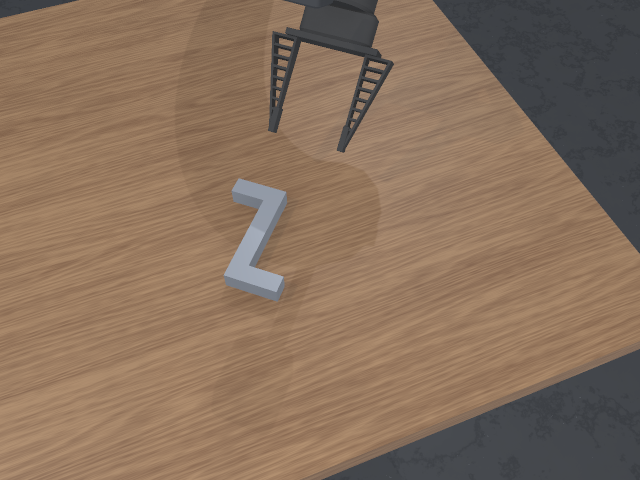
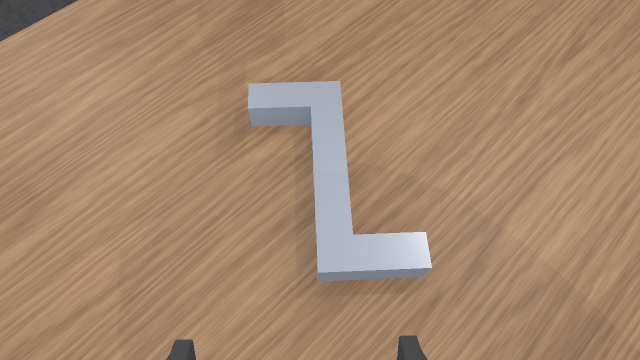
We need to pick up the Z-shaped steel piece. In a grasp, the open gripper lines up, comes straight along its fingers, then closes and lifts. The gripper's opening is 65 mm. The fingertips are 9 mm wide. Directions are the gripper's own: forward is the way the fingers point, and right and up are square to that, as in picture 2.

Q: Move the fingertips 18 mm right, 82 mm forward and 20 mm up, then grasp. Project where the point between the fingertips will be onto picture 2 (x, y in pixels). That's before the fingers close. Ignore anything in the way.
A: (338, 187)

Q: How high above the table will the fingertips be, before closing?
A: 19 mm

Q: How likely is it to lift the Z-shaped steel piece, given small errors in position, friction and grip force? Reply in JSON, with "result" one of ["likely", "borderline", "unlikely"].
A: {"result": "borderline"}
